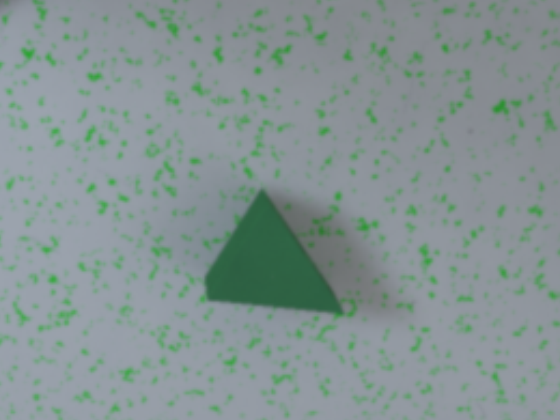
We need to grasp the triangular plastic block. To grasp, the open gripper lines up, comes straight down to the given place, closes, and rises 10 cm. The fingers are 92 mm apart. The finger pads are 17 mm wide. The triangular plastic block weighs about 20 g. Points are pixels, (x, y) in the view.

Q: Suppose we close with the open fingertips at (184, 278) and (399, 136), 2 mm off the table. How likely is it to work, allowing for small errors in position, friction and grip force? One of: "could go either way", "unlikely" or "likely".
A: could go either way
